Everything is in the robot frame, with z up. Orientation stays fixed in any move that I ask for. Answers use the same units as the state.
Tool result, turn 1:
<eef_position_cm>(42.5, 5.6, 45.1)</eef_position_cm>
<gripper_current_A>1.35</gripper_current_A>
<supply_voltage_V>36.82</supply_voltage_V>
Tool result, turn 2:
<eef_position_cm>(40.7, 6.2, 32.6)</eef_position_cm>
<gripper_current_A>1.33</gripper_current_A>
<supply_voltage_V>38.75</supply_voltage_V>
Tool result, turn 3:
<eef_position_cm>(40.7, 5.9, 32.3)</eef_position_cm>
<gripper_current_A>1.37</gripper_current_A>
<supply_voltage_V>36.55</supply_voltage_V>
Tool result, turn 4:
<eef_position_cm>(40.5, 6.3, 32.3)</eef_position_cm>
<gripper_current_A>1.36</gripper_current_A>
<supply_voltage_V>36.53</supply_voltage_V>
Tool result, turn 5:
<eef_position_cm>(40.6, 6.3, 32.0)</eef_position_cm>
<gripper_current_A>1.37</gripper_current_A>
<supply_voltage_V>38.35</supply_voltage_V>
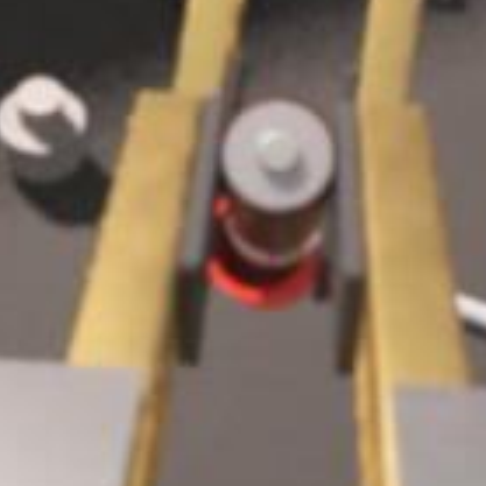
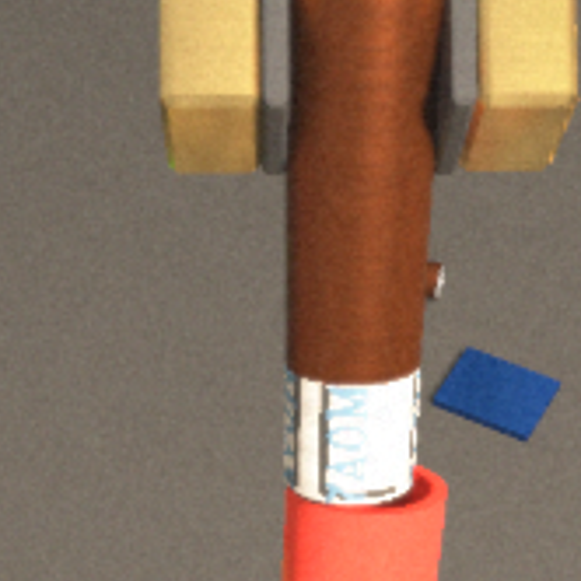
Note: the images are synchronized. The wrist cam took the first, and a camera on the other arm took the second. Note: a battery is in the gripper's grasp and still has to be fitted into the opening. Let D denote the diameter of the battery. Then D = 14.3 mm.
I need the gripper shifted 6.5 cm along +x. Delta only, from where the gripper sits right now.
(6.5, 0.0, 0.0)
